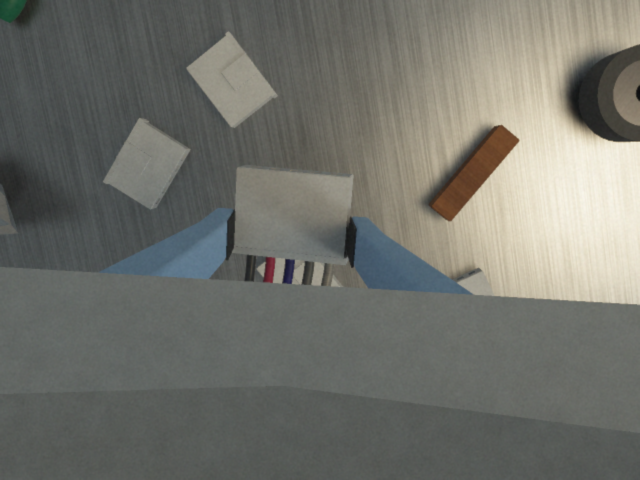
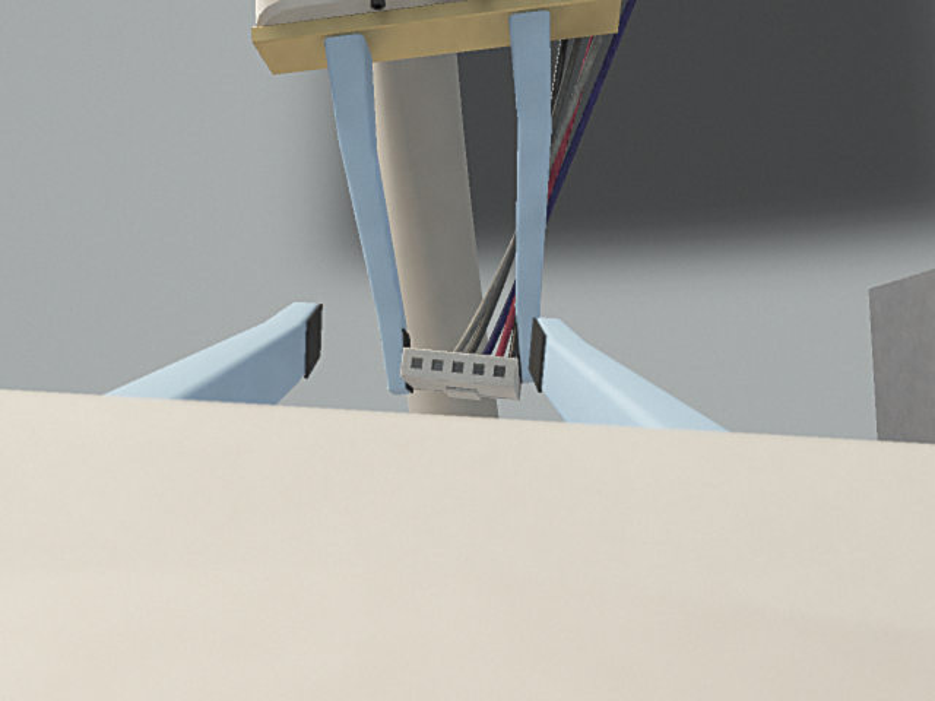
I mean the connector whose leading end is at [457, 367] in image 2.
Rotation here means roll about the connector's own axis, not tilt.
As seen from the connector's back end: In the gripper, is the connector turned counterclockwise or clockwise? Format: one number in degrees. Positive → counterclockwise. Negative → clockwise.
11

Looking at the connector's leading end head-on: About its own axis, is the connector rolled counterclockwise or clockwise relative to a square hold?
clockwise

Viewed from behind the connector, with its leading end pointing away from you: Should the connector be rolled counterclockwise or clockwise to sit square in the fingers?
clockwise

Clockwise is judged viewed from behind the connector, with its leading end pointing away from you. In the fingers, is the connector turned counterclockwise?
yes
